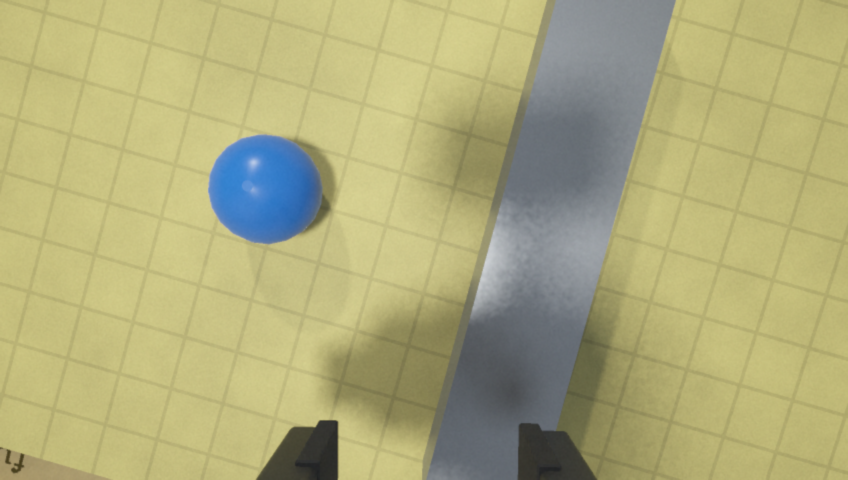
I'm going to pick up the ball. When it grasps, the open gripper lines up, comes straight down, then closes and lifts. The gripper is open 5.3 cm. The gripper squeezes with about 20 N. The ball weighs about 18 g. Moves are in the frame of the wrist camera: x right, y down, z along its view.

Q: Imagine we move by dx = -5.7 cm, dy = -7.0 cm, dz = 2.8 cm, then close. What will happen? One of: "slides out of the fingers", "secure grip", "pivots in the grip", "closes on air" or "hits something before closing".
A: secure grip

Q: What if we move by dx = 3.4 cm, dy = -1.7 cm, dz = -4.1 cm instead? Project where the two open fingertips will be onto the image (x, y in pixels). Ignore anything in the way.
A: (465, 450) and (713, 454)

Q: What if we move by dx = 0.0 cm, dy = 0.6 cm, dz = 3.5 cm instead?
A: (355, 426) and (499, 428)

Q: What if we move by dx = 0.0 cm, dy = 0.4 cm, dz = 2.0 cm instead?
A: (350, 437) and (507, 439)
